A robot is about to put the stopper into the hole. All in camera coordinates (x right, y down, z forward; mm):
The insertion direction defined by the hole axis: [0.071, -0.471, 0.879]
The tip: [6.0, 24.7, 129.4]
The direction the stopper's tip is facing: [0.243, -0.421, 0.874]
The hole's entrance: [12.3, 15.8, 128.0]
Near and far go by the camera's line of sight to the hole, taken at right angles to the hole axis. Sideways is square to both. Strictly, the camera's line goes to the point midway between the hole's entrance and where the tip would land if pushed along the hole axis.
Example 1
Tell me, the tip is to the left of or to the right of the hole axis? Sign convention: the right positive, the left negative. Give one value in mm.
-6.2
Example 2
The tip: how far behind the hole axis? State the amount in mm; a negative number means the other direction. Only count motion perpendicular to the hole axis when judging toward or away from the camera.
8.3
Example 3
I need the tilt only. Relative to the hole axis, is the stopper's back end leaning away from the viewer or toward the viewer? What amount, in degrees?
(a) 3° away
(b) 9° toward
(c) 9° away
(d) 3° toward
d
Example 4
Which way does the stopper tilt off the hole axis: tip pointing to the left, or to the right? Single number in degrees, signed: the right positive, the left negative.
10
